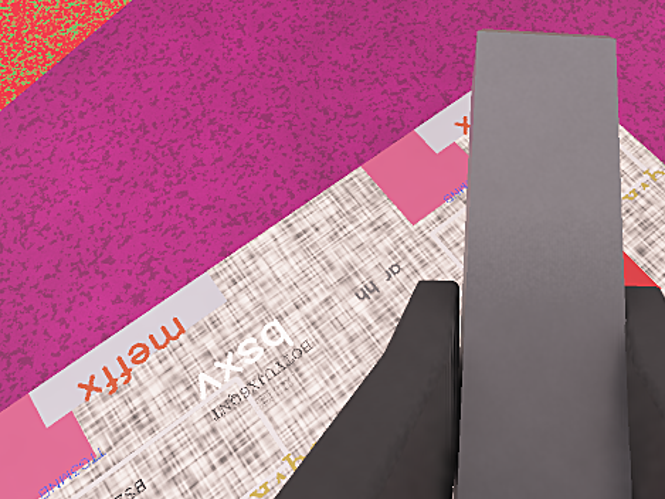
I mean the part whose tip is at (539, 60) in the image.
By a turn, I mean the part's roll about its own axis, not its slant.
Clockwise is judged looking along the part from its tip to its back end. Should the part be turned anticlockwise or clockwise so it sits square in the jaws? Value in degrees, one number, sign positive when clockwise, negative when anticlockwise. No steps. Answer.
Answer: 4

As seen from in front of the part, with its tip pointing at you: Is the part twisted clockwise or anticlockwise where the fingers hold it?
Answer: Anticlockwise
